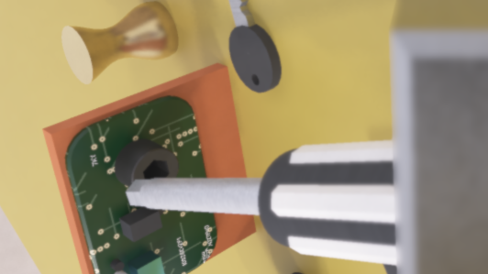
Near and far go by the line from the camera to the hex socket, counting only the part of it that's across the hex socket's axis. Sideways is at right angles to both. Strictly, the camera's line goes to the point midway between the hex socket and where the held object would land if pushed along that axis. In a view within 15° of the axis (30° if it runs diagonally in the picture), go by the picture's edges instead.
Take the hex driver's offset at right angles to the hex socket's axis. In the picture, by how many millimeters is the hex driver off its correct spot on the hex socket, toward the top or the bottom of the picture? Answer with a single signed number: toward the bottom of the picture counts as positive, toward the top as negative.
+7.3 mm

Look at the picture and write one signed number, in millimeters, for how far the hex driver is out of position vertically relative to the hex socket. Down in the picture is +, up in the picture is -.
+7.3 mm

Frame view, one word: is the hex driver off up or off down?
down

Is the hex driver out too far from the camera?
No

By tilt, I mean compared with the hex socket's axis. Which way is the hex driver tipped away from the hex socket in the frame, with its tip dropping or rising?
dropping

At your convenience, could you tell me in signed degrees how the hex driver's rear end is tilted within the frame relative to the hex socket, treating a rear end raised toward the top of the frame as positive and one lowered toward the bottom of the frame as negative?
+12°

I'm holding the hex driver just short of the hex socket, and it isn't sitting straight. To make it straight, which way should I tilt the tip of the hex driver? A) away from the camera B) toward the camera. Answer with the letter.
B
